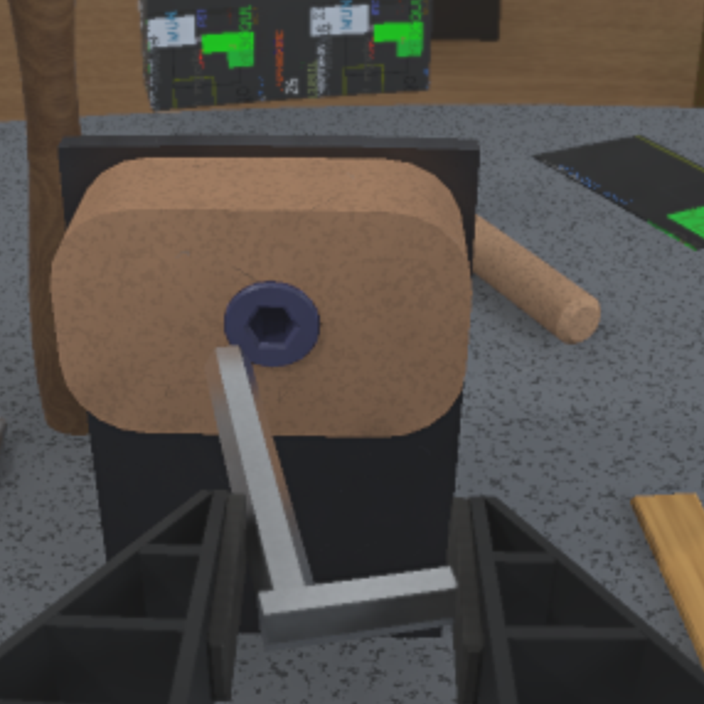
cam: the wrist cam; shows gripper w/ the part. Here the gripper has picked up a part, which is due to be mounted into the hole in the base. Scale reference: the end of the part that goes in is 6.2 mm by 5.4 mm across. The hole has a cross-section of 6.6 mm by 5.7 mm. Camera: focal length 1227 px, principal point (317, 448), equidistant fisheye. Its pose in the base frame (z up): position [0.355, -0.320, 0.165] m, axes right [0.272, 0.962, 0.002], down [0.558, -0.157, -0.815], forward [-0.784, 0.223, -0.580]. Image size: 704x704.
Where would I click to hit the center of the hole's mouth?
(271, 327)
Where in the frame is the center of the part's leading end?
(227, 362)
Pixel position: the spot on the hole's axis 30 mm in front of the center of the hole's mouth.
(255, 451)
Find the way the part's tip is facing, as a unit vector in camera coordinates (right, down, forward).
[-0.20, -0.60, 0.78]
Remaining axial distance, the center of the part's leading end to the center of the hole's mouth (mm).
13.9 mm
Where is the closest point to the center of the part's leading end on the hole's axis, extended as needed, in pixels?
(264, 380)
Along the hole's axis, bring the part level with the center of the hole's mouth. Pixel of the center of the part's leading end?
(236, 310)
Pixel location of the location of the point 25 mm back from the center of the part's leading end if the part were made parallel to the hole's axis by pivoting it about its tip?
(206, 477)
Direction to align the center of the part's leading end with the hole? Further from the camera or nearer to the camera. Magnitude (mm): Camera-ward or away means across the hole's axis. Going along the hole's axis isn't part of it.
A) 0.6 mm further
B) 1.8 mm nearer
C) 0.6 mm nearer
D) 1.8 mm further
D
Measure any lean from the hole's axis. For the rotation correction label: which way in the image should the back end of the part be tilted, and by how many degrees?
Left, 13°
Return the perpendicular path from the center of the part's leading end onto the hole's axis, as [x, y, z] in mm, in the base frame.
[1.5, 4.6, -2.6]
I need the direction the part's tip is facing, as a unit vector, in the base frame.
[-1.00, 0.08, 0.03]
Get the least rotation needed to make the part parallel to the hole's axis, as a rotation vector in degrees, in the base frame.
[-1, -2, -13]
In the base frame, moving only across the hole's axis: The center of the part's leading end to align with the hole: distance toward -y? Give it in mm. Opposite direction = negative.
-4.6
